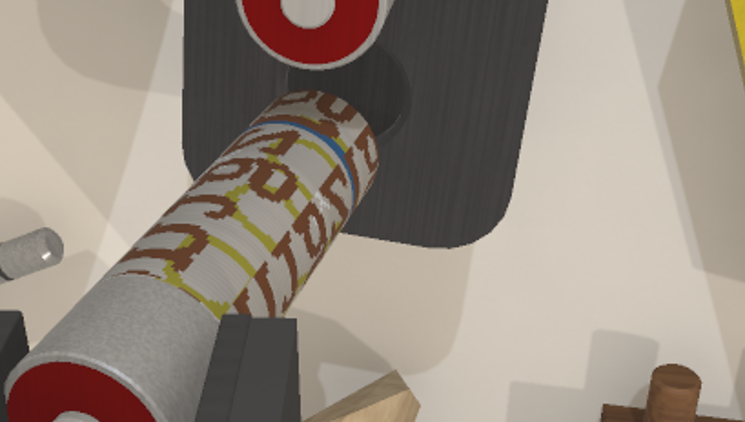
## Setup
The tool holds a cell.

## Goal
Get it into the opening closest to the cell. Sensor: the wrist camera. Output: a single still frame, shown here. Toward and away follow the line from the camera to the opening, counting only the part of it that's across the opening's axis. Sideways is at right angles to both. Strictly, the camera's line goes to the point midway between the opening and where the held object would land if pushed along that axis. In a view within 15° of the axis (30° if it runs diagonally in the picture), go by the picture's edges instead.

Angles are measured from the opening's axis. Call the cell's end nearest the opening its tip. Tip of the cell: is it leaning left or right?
Right.
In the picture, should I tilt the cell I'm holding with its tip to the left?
Yes
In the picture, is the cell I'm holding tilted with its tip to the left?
No
